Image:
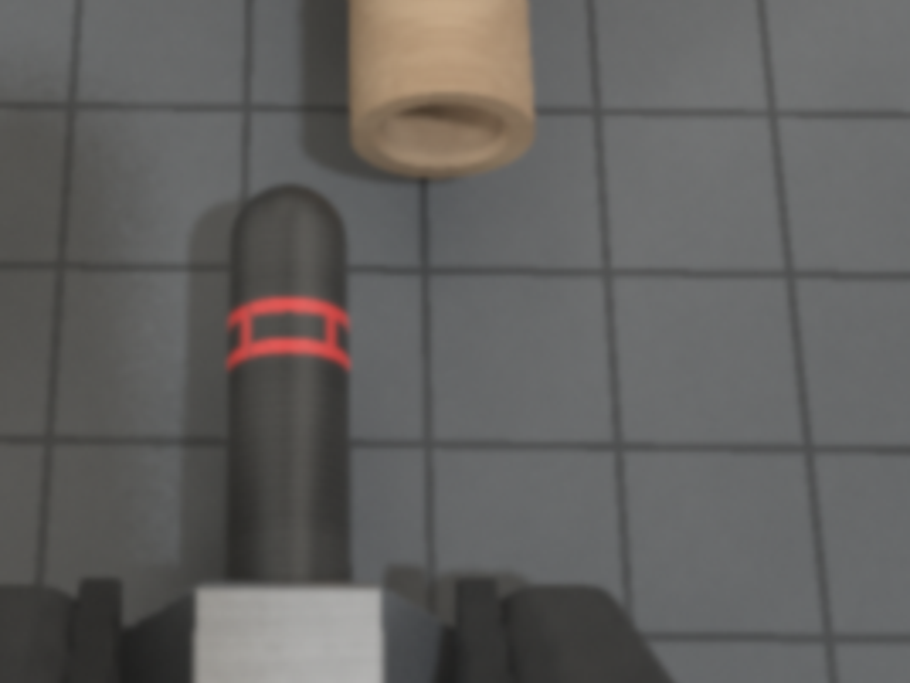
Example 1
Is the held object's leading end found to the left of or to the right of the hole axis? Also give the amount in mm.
left, 9.0 mm

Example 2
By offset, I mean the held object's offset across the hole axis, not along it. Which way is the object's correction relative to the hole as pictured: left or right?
Right

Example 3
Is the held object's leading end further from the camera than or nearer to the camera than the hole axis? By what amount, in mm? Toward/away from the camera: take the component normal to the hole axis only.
further, 0.1 mm

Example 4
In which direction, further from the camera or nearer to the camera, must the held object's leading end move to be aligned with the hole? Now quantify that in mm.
nearer, 0.1 mm

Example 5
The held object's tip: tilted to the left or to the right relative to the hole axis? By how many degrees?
0 degrees

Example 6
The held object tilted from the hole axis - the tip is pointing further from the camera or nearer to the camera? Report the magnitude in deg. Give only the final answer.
0 degrees

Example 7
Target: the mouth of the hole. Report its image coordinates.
(443, 136)

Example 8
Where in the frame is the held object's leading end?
(288, 190)

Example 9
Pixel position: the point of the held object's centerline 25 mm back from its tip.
(288, 620)

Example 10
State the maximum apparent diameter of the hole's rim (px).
120 px

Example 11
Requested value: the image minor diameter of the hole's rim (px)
56 px

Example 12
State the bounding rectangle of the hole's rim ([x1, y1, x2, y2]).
[383, 107, 503, 163]

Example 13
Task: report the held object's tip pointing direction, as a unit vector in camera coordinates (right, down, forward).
[0.00, -0.85, 0.53]

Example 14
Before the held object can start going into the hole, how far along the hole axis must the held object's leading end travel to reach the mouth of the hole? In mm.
3.4 mm

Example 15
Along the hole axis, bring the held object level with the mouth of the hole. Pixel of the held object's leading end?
(288, 139)
